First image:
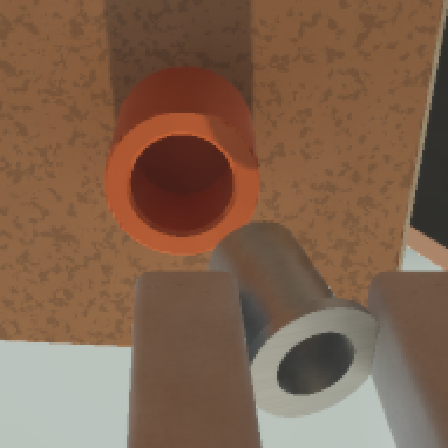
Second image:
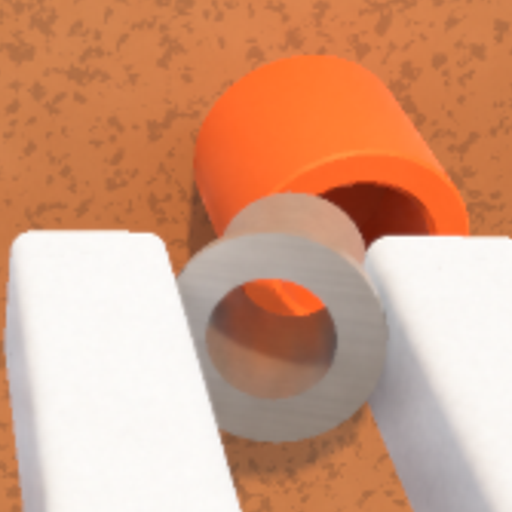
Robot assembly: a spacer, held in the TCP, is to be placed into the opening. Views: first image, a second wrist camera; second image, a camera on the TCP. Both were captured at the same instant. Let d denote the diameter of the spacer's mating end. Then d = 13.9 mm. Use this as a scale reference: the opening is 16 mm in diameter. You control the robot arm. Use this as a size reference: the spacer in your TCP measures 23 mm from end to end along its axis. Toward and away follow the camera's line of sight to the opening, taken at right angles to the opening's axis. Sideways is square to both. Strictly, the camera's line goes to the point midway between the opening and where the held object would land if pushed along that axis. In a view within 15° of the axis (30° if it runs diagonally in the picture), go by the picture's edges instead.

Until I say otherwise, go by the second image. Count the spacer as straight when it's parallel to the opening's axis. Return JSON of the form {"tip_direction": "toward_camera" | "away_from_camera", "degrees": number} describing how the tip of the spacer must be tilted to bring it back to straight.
{"tip_direction": "toward_camera", "degrees": 20}
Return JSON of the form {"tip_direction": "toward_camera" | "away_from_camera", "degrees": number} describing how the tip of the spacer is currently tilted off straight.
{"tip_direction": "away_from_camera", "degrees": 20}
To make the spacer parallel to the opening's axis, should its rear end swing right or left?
Right
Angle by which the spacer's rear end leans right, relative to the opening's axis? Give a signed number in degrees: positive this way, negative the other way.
-10
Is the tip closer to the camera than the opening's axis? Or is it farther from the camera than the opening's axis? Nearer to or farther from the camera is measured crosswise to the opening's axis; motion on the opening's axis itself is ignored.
Closer
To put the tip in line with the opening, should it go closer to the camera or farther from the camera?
Farther
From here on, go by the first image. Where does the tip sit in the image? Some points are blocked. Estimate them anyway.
[252, 260]
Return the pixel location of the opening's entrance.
[181, 185]
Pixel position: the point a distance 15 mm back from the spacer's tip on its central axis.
[292, 326]
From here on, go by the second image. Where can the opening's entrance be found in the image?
[353, 255]
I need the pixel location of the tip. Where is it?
[291, 262]
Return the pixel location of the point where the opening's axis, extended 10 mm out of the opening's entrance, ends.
[380, 304]
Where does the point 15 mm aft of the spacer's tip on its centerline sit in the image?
[278, 311]
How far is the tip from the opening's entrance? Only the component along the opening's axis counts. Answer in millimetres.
12.7 mm
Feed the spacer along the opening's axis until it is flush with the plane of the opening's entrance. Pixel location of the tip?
[261, 200]
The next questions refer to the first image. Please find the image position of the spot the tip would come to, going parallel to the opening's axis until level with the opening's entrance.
[248, 224]
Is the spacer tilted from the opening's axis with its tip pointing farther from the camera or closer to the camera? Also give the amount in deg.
13° closer
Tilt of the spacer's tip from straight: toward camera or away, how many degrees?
Toward, 13°
